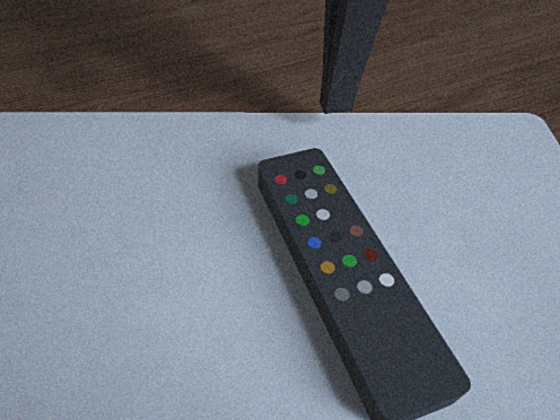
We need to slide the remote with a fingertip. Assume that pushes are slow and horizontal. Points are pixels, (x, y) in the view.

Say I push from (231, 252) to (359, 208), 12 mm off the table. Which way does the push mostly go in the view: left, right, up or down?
right

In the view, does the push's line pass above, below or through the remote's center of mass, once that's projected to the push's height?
Above it

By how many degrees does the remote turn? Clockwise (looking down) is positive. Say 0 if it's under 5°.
36
